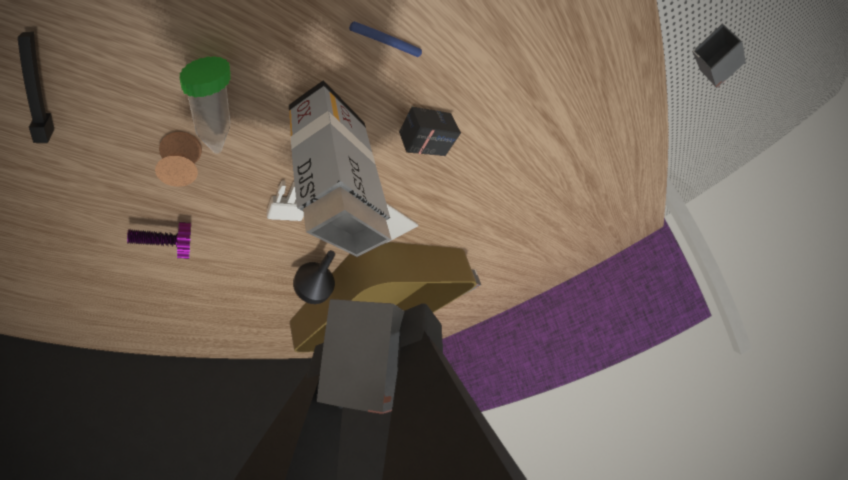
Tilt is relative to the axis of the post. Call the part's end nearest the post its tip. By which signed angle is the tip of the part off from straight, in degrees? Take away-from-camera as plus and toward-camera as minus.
-7.2°
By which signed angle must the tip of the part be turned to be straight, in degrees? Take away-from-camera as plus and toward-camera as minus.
+7.2°
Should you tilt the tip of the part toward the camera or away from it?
away
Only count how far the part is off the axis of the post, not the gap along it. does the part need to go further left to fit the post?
yes
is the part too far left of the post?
no
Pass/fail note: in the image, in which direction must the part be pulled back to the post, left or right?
Left
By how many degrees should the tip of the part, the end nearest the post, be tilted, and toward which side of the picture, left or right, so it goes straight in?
20.9° to the left
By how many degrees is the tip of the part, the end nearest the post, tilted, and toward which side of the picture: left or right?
20.9° to the right
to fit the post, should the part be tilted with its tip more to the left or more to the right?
left
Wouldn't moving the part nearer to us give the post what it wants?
Yes
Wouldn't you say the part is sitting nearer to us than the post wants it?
No
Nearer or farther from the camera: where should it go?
nearer
